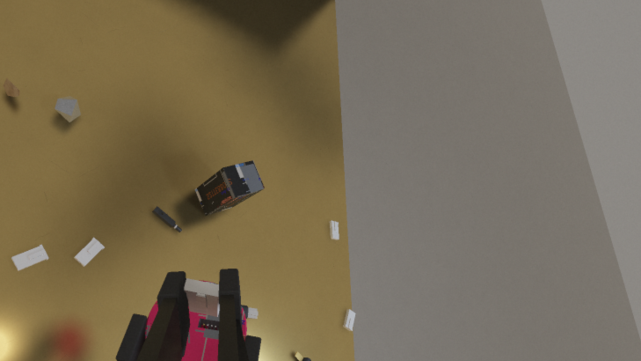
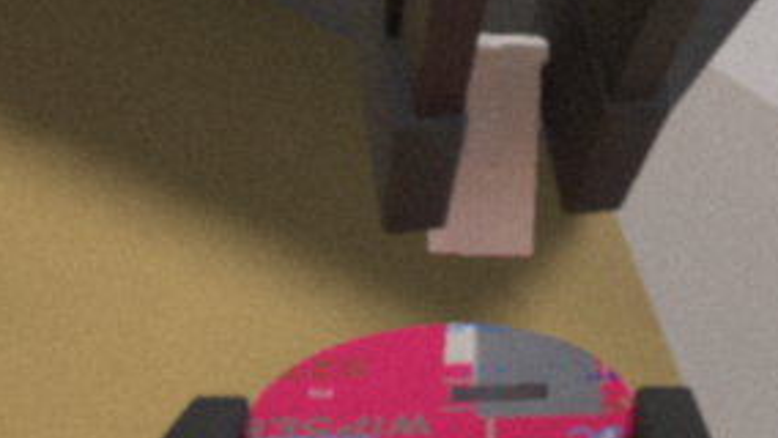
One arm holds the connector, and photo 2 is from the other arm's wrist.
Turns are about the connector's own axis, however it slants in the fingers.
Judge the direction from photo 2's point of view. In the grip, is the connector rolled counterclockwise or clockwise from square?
clockwise
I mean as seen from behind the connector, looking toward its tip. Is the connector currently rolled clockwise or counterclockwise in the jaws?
clockwise
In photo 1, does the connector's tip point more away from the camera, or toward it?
away
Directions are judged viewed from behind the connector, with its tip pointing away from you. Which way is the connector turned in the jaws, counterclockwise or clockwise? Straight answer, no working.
clockwise
